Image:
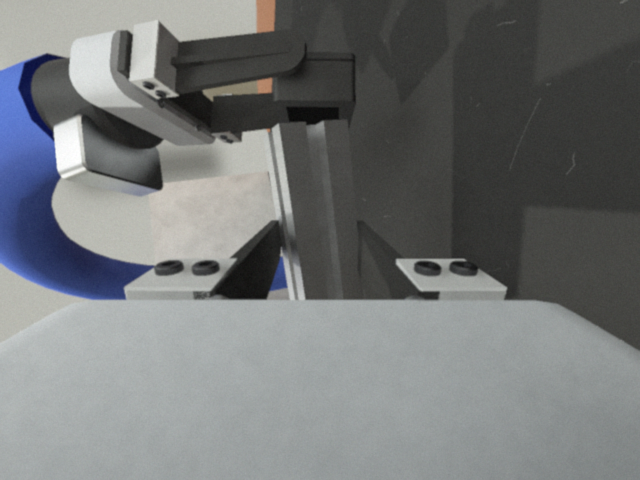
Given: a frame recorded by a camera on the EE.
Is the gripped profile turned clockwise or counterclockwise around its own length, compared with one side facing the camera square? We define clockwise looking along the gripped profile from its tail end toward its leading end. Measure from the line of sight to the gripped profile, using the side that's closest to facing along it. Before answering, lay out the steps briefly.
Across its leading end, its midline runs from (269, 130) to (332, 126)
Square to the camera, that would run from (269, 132) to (335, 124)
So it's rolled about 21° clockwise
Final answer: clockwise

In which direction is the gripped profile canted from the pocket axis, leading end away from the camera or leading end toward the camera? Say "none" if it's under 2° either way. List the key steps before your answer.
If it were straight, the gripped profile would be seen about 66° from end-on
It's seen about 82° from end-on
Its tail end leans 82 - 66 = 16° away from the camera, so its leading end points toward the camera
Final answer: toward

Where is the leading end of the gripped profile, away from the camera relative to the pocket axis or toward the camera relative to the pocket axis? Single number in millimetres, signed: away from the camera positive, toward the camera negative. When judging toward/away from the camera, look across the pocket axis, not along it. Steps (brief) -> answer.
Leading end at (302, 128), pocket at (314, 120)
Gap along the axis ≈ 22.7 mm
Pushed straight in, it lands at (302, 78)
Its miss has a component of 40.4 px toward the camera
Scale that way ≈ 1.03 px/mm
Offset = 40.4 / 1.03 = 39.2 mm
Final answer: -39.2

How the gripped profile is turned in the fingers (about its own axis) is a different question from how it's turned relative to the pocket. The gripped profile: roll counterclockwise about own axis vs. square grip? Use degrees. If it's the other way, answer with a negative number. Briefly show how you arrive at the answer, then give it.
Across its leading end, its midline runs from (269, 130) to (332, 126)
Square in the fingers, that would run from (269, 132) to (335, 123)
So it's rolled about 23° clockwise
Final answer: -23

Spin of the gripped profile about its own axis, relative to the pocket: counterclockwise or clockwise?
clockwise

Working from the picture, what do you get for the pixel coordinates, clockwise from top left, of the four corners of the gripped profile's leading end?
(262, 136), (278, 123), (347, 119), (319, 131)

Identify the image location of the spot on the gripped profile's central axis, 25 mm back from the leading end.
(309, 184)

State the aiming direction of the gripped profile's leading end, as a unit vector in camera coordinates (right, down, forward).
[-0.12, -0.96, -0.25]

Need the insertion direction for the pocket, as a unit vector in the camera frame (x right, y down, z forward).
[0.00, -1.00, 0.03]

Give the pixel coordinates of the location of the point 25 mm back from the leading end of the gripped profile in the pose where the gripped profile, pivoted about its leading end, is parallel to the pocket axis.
(301, 183)

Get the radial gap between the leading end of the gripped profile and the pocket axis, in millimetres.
39.8
